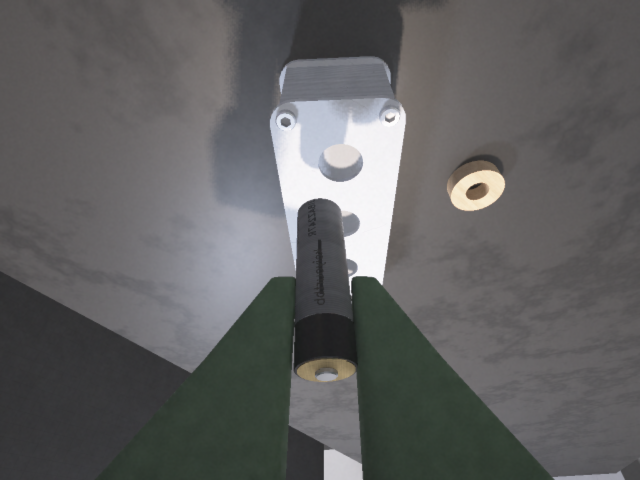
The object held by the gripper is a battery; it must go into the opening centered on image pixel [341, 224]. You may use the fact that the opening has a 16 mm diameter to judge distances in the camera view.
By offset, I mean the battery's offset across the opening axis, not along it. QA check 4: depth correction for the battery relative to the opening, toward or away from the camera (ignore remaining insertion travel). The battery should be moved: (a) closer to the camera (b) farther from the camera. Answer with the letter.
b
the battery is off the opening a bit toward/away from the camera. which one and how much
toward, 25.8 mm
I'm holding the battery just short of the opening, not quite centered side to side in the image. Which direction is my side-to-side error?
Leftward.
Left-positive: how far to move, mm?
-7.9 mm
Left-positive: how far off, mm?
7.9 mm
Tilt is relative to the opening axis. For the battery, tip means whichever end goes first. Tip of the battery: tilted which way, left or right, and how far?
2° to the left
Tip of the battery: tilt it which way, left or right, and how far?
2° to the right
